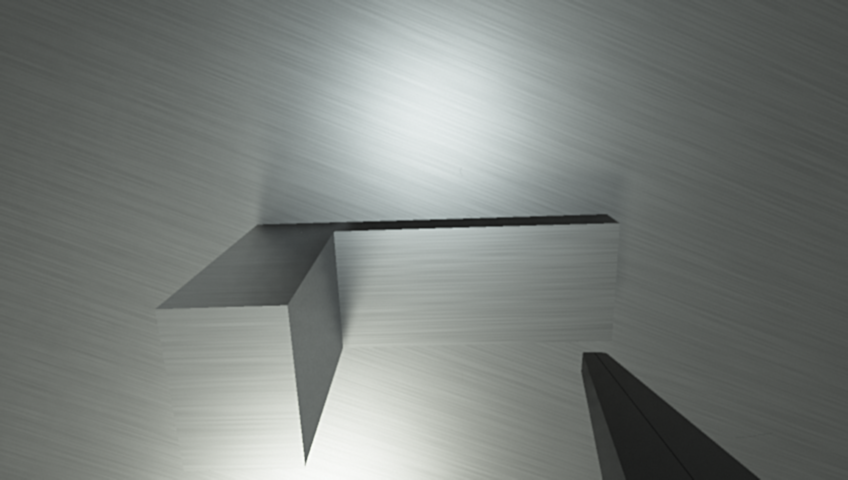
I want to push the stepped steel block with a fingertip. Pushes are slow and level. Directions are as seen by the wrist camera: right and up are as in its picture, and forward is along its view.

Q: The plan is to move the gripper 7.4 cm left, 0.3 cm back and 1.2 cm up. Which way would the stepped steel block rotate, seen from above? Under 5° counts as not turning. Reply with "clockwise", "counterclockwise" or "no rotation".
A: counterclockwise
